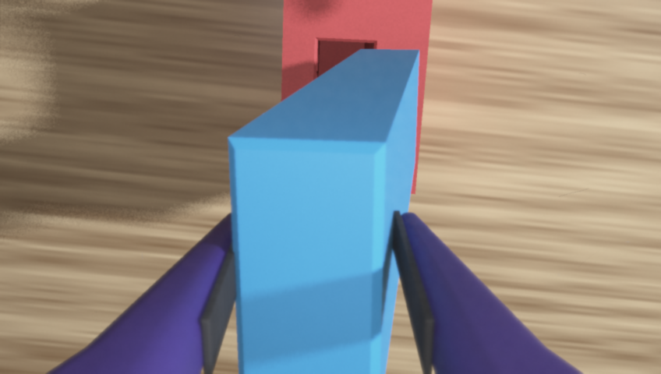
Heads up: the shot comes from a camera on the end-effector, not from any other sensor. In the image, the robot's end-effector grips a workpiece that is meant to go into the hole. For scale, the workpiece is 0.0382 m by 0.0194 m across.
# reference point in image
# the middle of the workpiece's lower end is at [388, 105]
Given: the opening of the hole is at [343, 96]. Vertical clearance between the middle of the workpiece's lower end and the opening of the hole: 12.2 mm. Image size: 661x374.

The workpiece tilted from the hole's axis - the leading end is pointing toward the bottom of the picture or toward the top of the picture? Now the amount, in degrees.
0°

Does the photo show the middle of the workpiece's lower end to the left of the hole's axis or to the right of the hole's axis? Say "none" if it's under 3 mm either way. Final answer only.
Right
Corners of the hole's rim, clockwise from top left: [317, 40], [374, 43], [367, 150], [313, 148]
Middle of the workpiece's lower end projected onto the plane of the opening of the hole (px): [385, 100]
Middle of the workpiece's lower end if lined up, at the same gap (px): [343, 102]

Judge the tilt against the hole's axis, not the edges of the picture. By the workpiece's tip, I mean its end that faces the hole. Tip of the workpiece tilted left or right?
Right

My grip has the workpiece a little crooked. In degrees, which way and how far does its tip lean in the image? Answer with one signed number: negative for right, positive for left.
-9°

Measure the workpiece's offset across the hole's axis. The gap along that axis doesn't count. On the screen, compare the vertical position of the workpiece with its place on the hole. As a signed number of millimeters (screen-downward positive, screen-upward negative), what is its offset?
+1.2 mm

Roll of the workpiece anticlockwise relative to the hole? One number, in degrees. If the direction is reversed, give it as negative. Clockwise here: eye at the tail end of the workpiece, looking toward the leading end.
3

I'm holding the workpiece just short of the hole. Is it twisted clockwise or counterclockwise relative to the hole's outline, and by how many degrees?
Counterclockwise, 3 degrees.
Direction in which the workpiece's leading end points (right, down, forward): [0.16, -0.28, 0.95]
